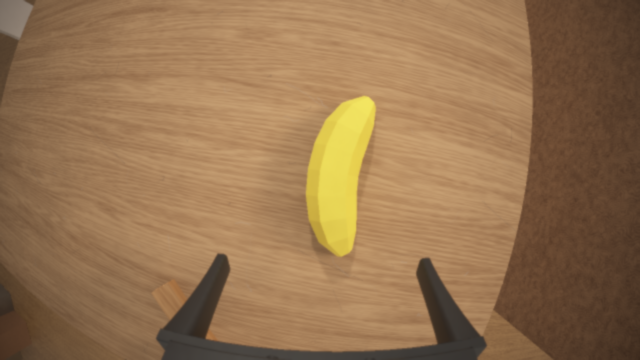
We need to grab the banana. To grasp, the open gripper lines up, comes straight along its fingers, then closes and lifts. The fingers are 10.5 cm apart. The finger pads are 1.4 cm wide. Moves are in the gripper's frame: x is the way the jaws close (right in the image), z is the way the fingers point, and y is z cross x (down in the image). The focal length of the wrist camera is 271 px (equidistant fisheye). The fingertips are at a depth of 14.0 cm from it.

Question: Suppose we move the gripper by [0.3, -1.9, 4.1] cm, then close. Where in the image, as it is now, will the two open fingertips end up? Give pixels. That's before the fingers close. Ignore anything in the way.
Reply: [247, 196] and [411, 199]

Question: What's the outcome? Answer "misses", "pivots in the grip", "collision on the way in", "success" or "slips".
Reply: misses

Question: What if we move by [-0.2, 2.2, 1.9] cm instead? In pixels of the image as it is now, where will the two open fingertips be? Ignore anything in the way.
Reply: [240, 267] and [400, 270]

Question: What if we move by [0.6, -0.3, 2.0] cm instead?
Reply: [246, 236] and [419, 239]

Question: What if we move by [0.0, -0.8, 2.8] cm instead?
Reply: [240, 221] and [409, 224]

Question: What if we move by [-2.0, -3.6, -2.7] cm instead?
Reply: [155, 238] and [406, 250]

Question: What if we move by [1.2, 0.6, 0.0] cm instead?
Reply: [250, 271] and [434, 272]

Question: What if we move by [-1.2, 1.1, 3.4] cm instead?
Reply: [230, 238] and [384, 243]

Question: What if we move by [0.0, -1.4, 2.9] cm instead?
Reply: [238, 213] and [409, 216]

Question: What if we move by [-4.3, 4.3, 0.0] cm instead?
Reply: [184, 299] and [336, 313]
